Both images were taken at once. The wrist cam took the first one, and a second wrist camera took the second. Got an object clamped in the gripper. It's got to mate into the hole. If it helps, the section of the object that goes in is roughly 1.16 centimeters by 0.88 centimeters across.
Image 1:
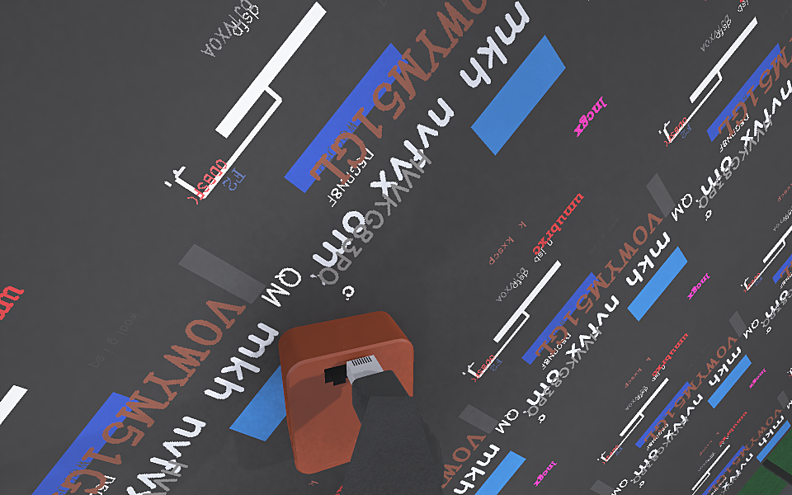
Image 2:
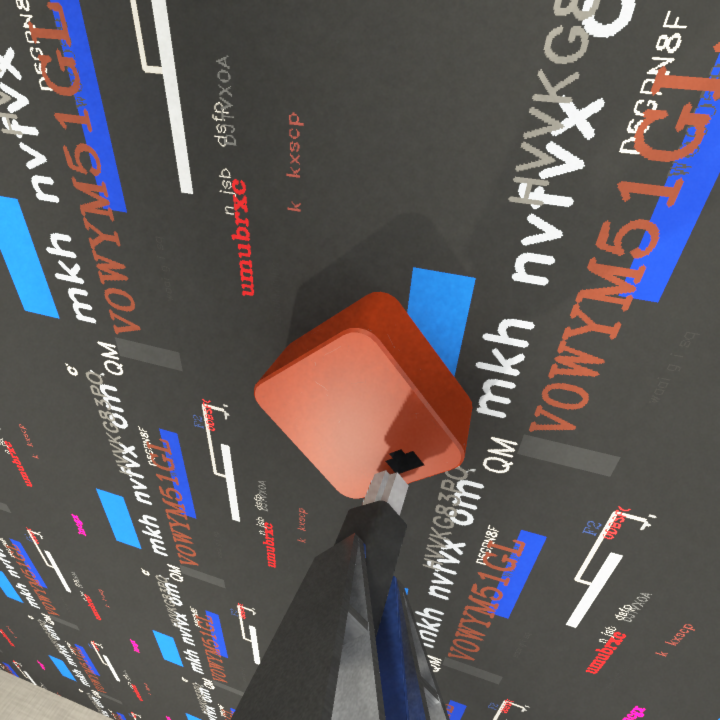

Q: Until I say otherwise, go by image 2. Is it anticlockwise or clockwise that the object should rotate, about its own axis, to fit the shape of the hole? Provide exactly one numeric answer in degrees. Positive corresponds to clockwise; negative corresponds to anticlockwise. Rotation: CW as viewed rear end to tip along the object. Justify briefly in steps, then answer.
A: Across its tip, its midline runs from [382, 473] to [397, 491]
Matched to the hole, that would run from [382, 473] to [397, 491]
So it's rolled about 0°
=> 0

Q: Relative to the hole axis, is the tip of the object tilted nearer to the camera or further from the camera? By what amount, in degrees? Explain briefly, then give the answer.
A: Tip at [389, 482]
20 mm back along its center line: [373, 530]
If it were straight, that would be at [374, 530]
The difference has a component of 0.5 px further from the camera
At about 1.96 px/mm, that's 0.5 / 1.96 = 0.3 mm
Its rear end leans asin(0.3 / 20) = 1° that way, so its tip points nearer to the camera
=> 1° nearer

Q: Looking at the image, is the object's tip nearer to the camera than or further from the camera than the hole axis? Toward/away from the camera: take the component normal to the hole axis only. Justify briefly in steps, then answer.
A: Image 2: tip at [389, 482], hole at [404, 463]
Image 1: tip at [360, 364], hole at [339, 372]
Let g be the gap along the axis, d the offset away from image 2's camera, and s the offset to the right in image 2
s ≈ -2.8 mm
In image 2 it looks 7.8 mm out along the axis: 0.73 g + 0.69 d + 0.01 s = 7.8
In image 1 it looks 0.8 mm out along the axis: 0.63 g - 0.34 d - 0.7 s = 0.8
Solving: g = 2.7 mm, d = 8.5 mm
=> further
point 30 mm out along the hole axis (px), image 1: [361, 425]
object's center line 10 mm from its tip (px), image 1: [368, 379]
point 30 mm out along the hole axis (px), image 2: [382, 537]
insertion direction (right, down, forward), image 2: [0.29, -0.53, 0.80]
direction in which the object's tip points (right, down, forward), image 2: [0.31, -0.53, 0.79]
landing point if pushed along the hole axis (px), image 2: [391, 476]
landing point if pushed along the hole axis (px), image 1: [358, 360]
